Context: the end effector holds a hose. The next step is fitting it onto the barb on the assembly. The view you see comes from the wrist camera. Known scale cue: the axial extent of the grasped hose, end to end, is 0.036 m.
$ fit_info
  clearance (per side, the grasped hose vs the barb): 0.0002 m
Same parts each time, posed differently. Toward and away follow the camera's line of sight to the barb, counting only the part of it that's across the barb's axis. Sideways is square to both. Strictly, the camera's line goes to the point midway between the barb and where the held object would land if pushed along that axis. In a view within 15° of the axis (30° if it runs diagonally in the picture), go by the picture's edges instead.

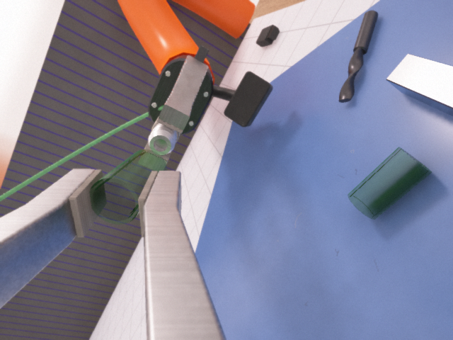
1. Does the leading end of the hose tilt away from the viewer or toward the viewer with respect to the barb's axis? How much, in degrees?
1 degree away
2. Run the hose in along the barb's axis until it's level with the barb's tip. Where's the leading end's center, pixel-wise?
(156, 148)
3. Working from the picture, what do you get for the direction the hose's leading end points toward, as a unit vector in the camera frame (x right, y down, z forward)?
[0.08, -0.36, 0.93]

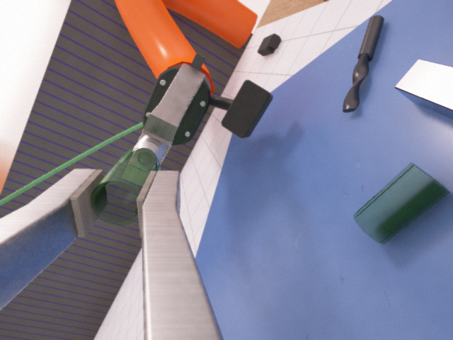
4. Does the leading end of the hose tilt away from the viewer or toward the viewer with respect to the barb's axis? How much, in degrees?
0 degrees
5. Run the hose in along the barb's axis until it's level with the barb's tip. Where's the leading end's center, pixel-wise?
(145, 158)
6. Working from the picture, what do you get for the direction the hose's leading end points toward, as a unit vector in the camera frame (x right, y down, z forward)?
[-0.05, -0.40, 0.91]

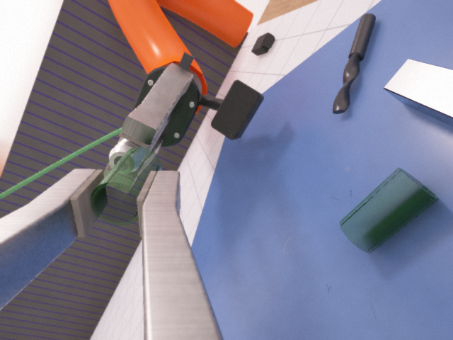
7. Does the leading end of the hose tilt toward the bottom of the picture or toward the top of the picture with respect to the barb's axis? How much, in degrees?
1 degree up
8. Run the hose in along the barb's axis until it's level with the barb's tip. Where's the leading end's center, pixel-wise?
(143, 162)
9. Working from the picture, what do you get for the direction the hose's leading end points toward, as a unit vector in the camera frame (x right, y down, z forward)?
[-0.02, -0.43, 0.90]
